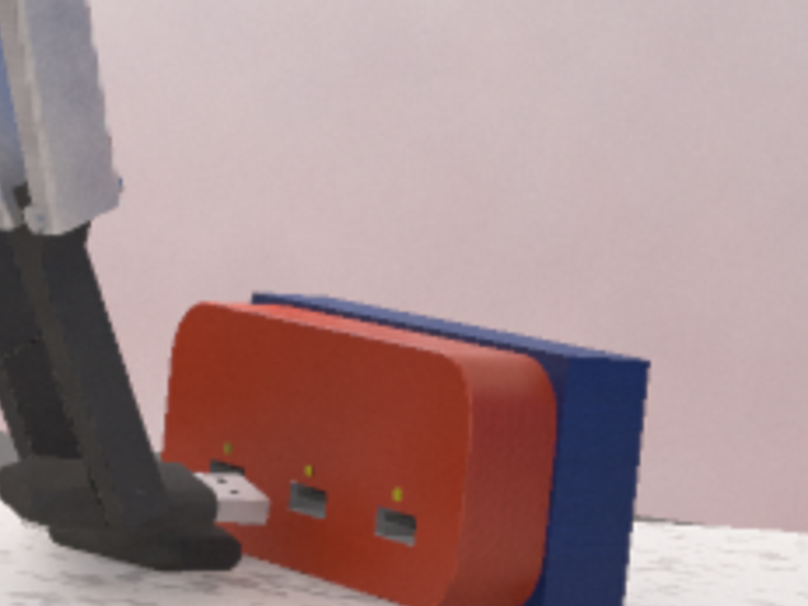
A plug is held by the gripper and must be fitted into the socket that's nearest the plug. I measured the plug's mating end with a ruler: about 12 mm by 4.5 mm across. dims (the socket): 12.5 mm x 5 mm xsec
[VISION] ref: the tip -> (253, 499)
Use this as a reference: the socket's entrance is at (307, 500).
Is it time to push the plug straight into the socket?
Not yet. Roll the plug 14° anticlockwise, as seen from its back end. Then guide it straight in.
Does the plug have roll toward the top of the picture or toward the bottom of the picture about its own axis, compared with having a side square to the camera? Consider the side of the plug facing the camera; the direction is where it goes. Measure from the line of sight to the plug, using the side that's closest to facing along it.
down
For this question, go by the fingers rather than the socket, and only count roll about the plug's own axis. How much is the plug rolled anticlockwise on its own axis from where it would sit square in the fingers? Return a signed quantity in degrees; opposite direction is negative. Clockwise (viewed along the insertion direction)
-14
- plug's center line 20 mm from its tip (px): (153, 496)
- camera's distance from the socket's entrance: 66.1 cm
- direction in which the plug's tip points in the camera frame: [0.86, 0.04, 0.50]
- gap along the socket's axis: 11.4 mm
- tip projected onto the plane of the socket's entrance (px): (308, 500)
